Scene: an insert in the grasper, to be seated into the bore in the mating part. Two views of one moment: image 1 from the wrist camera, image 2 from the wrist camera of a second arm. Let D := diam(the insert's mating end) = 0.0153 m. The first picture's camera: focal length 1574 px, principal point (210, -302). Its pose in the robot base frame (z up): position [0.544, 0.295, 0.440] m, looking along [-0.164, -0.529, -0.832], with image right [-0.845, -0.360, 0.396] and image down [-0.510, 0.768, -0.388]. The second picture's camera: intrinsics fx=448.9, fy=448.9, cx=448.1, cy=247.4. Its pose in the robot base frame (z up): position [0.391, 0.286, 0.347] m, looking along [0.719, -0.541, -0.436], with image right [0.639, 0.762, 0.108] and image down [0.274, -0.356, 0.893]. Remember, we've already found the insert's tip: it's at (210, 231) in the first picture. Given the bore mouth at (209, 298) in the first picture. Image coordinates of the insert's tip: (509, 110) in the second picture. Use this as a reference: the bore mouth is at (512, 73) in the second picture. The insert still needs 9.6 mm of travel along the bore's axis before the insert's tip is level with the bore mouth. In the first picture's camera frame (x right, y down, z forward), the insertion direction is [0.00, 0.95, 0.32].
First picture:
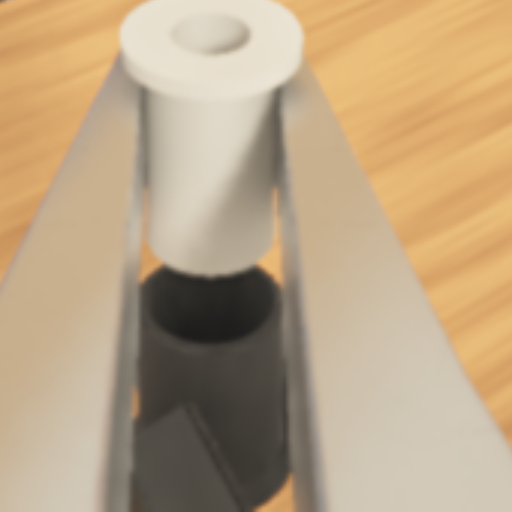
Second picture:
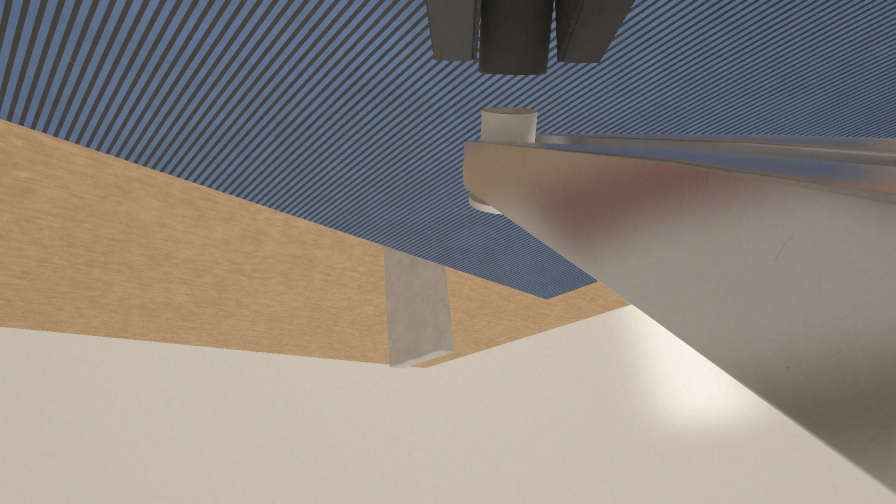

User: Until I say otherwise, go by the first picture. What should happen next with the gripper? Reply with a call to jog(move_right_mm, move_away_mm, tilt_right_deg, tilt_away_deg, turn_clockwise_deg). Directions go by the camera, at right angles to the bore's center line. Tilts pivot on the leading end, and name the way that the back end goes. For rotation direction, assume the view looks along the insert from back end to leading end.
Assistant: jog(-0.1, 0.0, 0, 0, 0)
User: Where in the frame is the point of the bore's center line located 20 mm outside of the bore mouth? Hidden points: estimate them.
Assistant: (209, 157)
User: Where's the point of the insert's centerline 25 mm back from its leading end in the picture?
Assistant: (211, 47)
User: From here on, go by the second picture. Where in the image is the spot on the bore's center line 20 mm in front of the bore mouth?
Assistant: (507, 148)
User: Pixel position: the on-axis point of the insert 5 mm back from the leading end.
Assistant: (508, 129)
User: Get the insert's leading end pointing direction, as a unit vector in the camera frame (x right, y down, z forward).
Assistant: [0.02, -0.91, -0.41]
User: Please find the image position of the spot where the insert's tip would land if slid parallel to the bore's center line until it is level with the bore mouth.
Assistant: (512, 73)
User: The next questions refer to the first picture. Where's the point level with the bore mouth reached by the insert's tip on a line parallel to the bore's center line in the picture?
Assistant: (210, 299)
